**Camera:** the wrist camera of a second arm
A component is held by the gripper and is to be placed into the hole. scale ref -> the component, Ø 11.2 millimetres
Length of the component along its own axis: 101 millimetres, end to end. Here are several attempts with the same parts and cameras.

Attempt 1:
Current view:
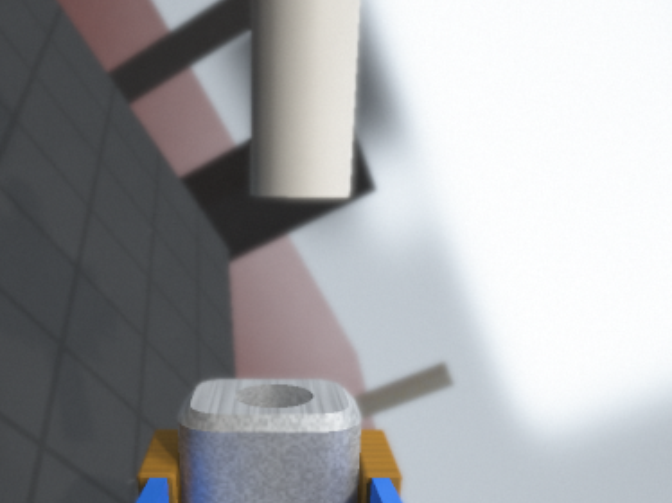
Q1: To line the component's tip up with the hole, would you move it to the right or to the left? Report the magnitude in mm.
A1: left, 3 mm
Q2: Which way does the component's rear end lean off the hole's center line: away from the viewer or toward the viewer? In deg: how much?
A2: toward, 1 degree
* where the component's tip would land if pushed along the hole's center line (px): (296, 421)
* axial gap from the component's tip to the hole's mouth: 27 mm

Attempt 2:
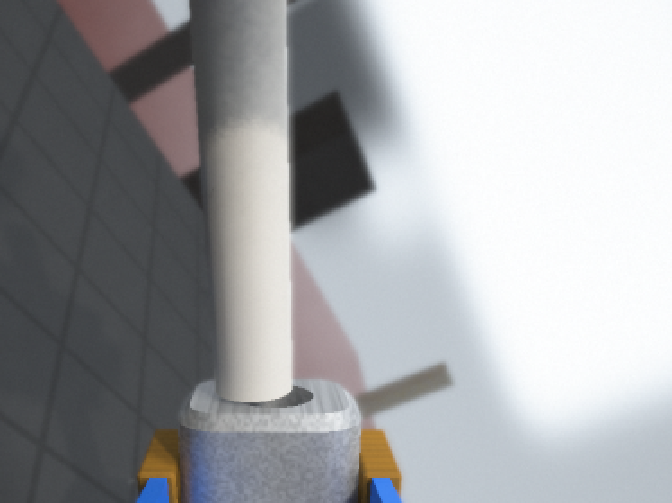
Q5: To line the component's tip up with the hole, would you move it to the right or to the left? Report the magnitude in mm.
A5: right, 3 mm
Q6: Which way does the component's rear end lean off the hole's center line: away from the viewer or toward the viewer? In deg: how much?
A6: toward, 3 degrees
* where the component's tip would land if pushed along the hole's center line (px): (253, 395)
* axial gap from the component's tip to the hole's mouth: 1 mm

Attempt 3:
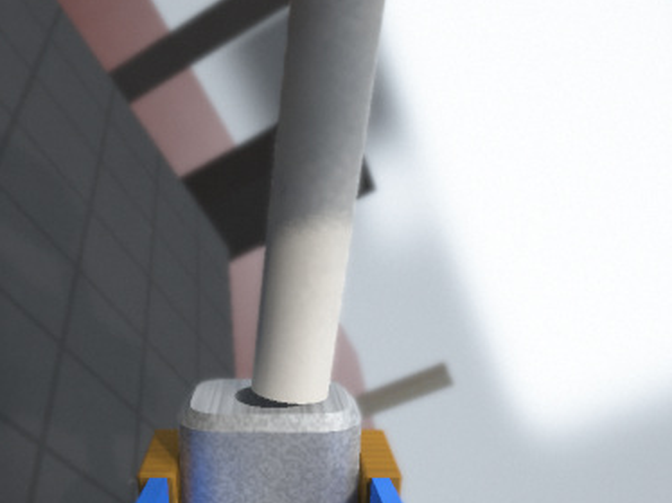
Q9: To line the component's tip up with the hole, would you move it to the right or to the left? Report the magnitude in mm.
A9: left, 2 mm
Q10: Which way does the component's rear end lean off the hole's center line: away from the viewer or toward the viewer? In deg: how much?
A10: toward, 1 degree
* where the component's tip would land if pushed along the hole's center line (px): (289, 395)
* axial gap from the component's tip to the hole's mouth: 1 mm

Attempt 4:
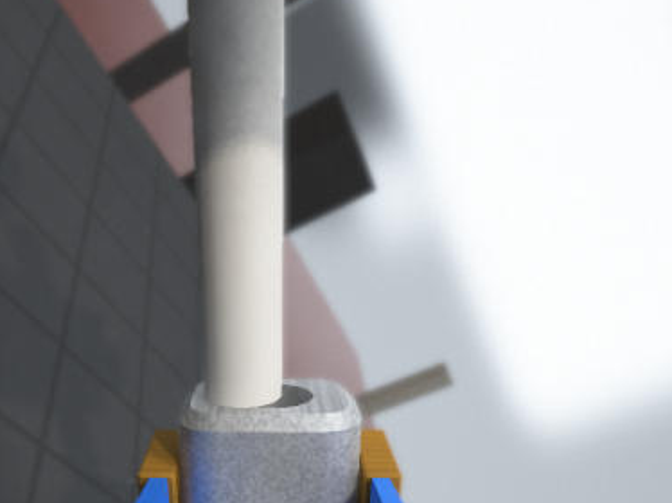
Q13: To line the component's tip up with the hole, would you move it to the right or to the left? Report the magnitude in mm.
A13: right, 5 mm
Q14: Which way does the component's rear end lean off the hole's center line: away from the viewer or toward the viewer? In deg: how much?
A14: toward, 2 degrees
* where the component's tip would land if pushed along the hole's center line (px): (242, 396)
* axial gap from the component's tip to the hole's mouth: 0 mm

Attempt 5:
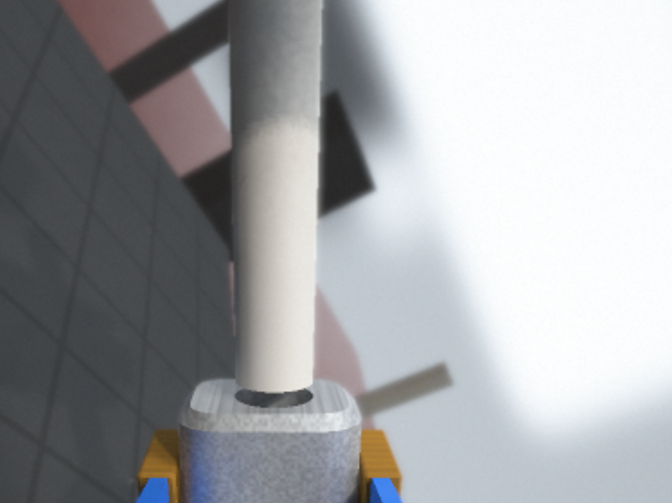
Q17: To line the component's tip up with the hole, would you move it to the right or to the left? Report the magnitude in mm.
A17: 0 mm
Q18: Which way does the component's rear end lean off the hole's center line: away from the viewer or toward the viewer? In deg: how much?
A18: 0 degrees
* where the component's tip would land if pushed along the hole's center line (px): (274, 395)
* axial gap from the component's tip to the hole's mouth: 2 mm

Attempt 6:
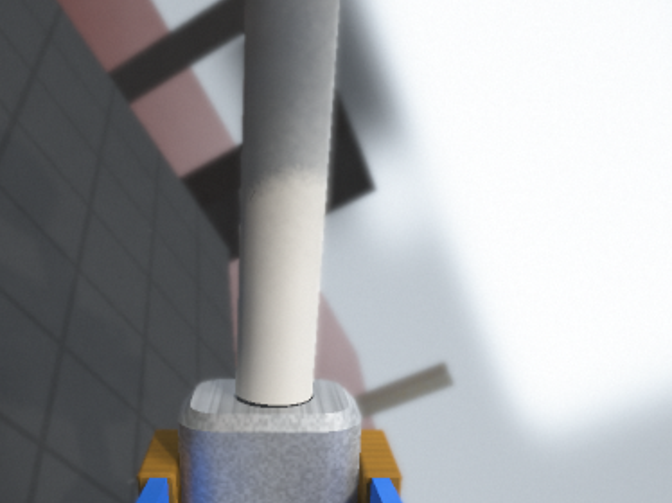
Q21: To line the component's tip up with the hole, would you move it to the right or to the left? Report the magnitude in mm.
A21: 0 mm
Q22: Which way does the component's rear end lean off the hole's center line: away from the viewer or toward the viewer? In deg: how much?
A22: 0 degrees
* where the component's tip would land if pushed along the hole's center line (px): (273, 395)
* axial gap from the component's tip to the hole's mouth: 0 mm

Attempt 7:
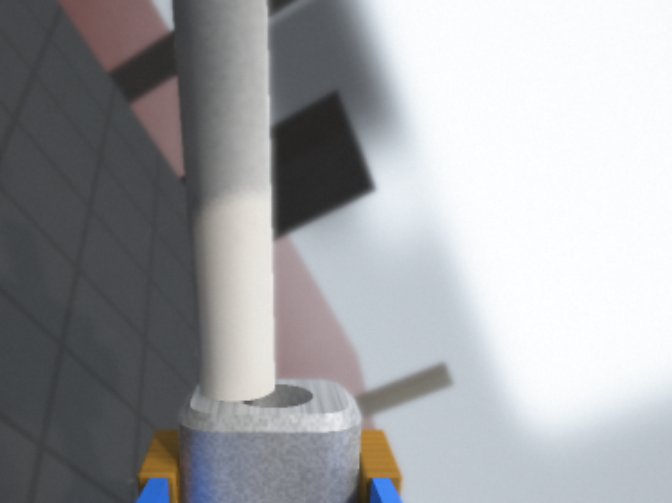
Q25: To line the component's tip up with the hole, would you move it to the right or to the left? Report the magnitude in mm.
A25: right, 5 mm
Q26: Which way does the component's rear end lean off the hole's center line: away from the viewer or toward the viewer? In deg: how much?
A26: toward, 4 degrees
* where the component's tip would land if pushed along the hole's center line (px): (237, 390)
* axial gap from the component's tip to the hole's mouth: 1 mm

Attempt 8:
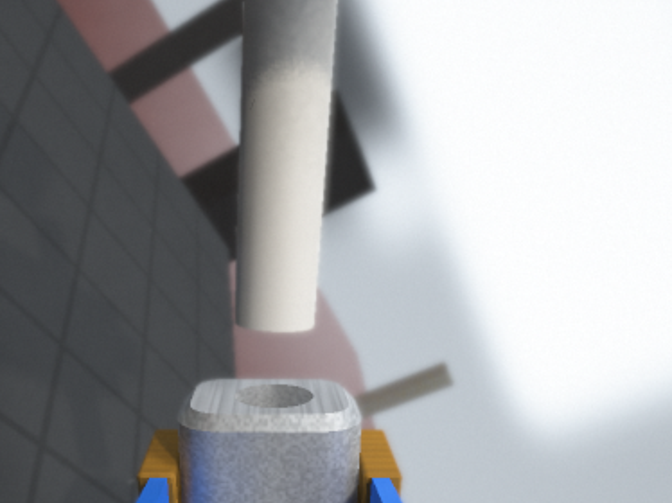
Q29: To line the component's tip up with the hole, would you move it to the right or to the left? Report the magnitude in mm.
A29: 0 mm
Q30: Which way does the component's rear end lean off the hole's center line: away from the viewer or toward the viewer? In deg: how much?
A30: 0 degrees
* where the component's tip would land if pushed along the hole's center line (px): (273, 395)
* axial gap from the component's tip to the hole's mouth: 10 mm
